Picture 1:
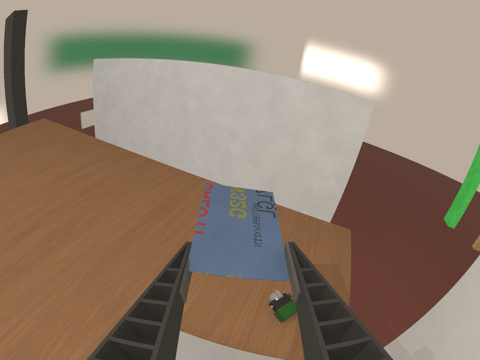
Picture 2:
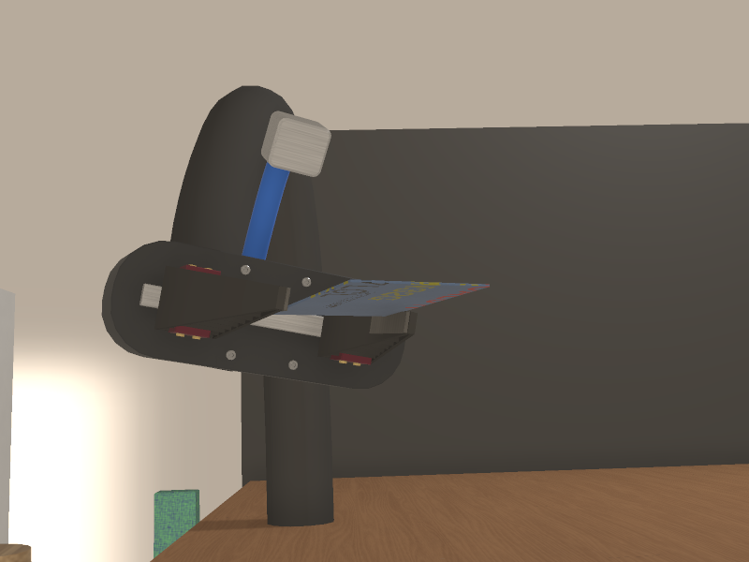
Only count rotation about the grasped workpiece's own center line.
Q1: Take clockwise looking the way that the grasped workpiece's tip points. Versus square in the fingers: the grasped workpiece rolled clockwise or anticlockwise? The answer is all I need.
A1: clockwise

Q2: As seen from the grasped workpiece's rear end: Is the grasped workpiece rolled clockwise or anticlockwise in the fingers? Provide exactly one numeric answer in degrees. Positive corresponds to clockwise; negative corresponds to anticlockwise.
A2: 9

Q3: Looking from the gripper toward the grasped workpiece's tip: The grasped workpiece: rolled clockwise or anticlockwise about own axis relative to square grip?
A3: clockwise

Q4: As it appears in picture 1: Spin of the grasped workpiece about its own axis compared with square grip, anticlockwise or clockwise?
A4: clockwise
